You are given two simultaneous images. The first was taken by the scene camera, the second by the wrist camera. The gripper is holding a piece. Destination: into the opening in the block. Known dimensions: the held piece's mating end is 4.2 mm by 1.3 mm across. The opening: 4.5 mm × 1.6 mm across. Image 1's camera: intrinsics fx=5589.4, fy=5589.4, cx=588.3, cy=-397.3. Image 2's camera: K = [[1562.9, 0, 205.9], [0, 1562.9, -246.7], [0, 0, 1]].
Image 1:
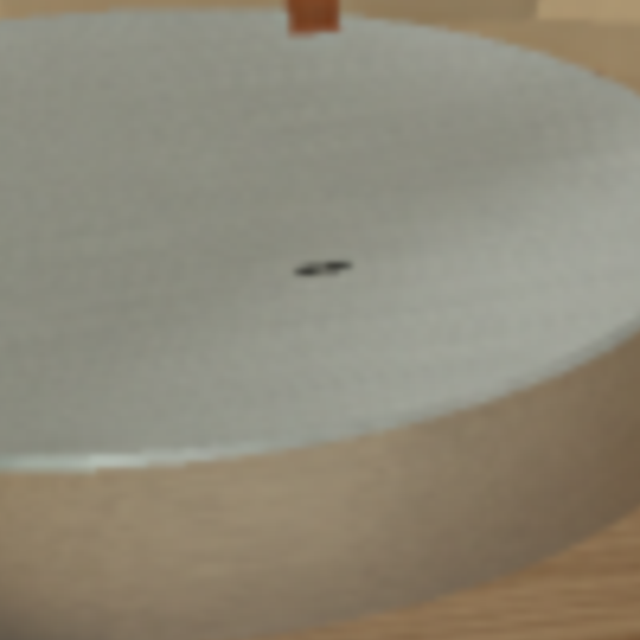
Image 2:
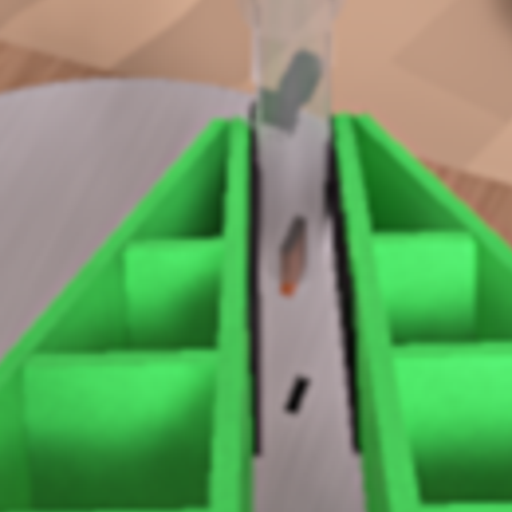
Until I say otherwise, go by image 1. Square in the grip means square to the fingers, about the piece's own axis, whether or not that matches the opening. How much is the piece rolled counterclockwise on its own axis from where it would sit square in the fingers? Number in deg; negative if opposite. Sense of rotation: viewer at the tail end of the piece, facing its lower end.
-24.3
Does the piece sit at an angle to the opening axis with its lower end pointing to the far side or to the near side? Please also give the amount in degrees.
Can't tell exactly from this view: somewhere between 19.0° to the near side and 13.0° to the far side. I'd look again from closer, or from another side.
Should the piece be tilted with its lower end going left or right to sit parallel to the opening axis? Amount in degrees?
Hard to tell from this view: probably between 11.0° left and 21.0° right. A closer look or another angle would help.
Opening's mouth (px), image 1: [323, 268]
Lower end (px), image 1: [314, 31]
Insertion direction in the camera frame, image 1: [0.02, 0.96, 0.26]
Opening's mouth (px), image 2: [297, 395]
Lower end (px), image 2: [293, 280]
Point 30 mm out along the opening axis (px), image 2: [292, 225]
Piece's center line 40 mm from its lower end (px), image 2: [293, 14]
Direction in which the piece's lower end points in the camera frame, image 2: [0.04, 0.78, 0.62]
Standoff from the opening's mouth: 21.0 mm
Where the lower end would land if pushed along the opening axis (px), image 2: [296, 394]
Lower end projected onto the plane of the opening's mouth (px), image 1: [323, 268]
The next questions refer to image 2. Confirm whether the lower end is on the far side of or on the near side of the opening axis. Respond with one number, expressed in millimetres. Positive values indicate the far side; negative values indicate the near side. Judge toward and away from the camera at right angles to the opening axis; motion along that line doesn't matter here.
0.0
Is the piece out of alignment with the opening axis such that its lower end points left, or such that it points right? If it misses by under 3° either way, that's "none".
none
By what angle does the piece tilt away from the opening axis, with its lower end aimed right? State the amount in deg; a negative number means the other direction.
-0.8
